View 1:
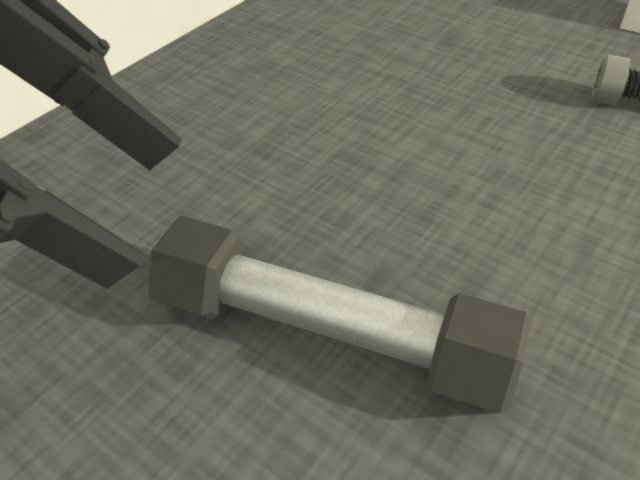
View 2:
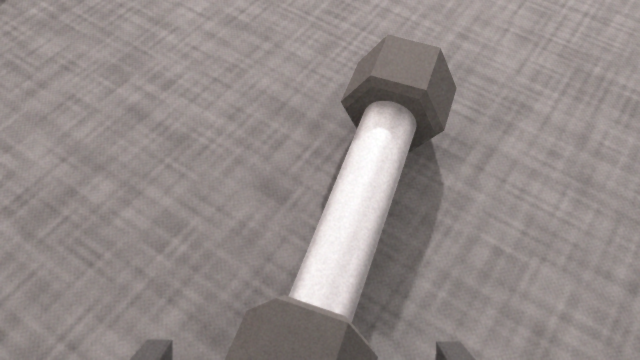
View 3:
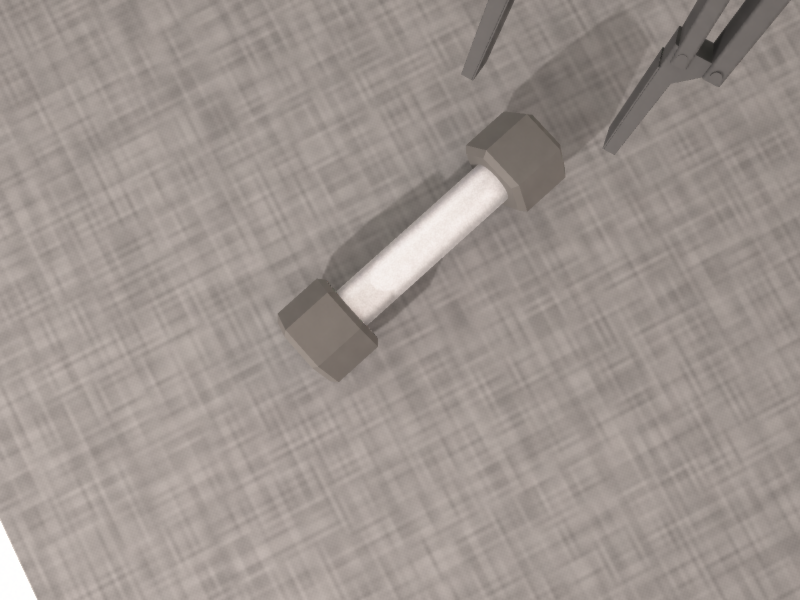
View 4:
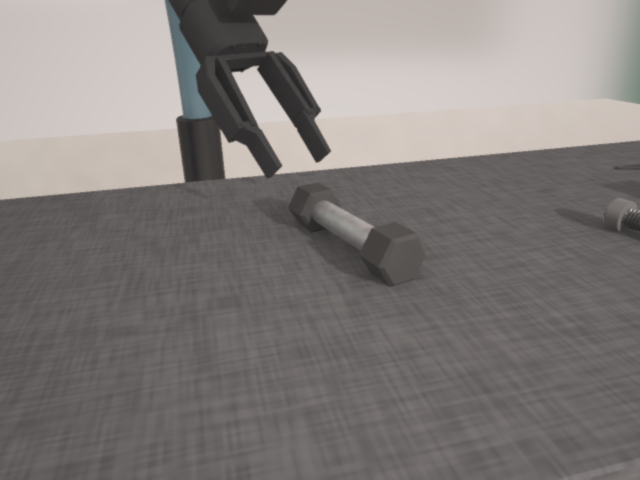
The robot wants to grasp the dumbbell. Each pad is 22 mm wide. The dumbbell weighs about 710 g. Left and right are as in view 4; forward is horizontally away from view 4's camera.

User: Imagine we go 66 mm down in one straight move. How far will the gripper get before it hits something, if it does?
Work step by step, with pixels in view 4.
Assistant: Path of the gripper's tip: (300, 164) to (302, 224)
Height above the table: 64 mm to -2 mm
After 57 mm, a finger hits the table at (274, 231).
Answer: About 57 mm
